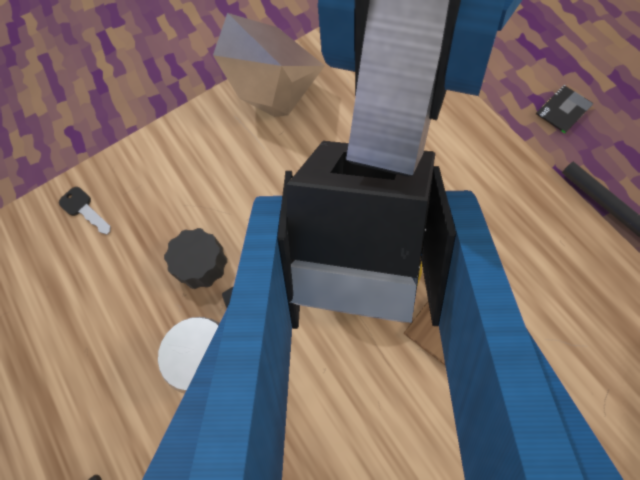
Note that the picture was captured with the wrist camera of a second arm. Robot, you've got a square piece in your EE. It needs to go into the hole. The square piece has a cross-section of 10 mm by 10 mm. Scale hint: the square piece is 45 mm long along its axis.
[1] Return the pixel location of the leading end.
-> [385, 160]
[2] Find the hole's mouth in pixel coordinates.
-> [367, 165]
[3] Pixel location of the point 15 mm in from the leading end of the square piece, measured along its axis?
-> [404, 59]
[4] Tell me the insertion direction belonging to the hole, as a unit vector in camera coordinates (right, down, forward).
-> [-0.02, 0.87, 0.50]
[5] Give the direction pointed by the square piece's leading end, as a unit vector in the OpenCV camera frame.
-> [-0.12, 0.85, 0.51]
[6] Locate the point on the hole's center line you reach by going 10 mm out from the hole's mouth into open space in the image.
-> [371, 104]
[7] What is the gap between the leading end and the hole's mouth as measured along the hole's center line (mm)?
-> 2.6
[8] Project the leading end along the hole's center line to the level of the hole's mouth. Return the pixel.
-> [384, 176]
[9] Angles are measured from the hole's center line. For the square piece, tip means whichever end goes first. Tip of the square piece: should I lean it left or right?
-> Right.
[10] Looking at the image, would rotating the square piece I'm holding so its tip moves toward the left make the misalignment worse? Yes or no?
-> Yes
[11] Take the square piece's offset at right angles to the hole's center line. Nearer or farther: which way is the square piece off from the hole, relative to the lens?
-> Nearer
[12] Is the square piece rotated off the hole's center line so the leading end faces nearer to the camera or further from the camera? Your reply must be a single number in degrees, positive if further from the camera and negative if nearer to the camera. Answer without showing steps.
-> 1
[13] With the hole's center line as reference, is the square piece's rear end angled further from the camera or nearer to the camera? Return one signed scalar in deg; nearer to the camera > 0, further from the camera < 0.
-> 1
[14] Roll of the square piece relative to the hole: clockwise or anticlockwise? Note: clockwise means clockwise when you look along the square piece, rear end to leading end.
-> Clockwise
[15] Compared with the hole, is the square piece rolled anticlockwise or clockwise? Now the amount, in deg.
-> 4° clockwise
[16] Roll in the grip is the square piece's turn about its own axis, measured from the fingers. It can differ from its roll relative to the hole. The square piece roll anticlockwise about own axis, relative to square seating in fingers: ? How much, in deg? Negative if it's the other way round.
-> 0
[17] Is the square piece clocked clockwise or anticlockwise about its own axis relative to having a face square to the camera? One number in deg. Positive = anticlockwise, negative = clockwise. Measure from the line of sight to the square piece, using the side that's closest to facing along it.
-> -9
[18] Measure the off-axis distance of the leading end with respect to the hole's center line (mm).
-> 5.2
